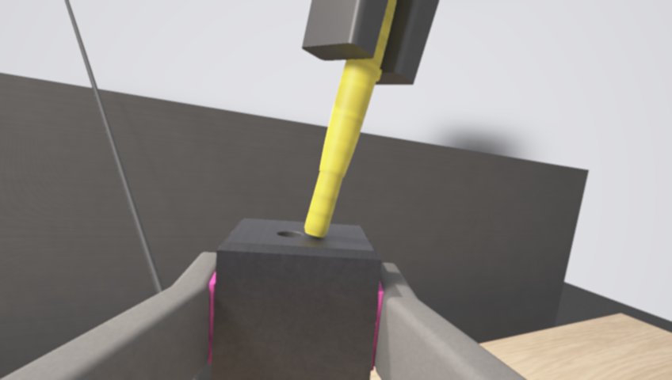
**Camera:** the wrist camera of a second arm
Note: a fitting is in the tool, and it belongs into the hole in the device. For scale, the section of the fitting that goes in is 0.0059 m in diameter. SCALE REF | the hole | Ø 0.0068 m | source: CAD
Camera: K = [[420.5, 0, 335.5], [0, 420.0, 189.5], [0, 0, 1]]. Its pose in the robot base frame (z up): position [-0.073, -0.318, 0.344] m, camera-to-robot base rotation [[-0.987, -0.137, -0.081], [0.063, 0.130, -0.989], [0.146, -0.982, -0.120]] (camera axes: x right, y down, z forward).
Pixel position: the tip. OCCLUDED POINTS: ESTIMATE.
[314, 234]

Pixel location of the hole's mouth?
[290, 234]

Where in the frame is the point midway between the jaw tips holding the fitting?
[358, 66]

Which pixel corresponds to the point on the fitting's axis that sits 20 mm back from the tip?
[335, 159]

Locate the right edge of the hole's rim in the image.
[303, 234]

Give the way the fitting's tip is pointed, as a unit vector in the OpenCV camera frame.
[-0.27, 0.96, -0.01]

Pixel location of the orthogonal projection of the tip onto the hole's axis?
[290, 231]

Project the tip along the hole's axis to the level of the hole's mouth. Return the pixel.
[314, 237]

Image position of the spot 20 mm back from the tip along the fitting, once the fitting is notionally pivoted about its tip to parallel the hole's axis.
[320, 156]

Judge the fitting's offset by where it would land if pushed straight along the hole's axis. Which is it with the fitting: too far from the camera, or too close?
Too close to the camera, 1.7 mm.

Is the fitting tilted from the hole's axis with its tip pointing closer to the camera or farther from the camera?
closer

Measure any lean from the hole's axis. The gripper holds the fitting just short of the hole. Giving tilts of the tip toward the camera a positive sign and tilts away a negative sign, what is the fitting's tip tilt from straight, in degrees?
+6°

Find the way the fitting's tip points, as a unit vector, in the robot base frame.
[0.14, 0.12, -0.98]

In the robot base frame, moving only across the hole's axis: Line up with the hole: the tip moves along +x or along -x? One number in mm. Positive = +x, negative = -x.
+6.3

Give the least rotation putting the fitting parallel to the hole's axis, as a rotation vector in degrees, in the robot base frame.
[-6, 12, 1]

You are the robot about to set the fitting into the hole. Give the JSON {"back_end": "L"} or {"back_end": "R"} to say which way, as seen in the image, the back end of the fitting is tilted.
{"back_end": "R"}

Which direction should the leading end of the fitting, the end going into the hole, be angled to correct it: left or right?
right
